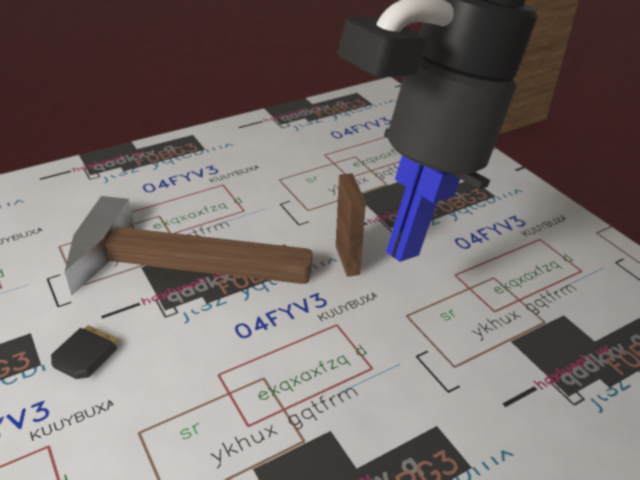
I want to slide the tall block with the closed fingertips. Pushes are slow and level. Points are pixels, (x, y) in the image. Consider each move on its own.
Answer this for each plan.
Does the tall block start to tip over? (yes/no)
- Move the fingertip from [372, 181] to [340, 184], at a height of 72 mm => yes
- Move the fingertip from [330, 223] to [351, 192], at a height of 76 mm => yes
